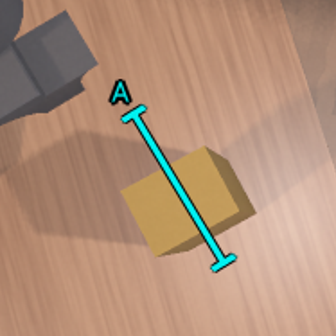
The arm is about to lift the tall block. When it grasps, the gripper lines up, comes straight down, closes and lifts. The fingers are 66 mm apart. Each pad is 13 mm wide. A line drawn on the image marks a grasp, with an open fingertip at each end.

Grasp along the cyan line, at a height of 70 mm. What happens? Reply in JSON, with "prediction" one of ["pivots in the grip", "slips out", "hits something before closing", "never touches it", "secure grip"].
{"prediction": "secure grip"}
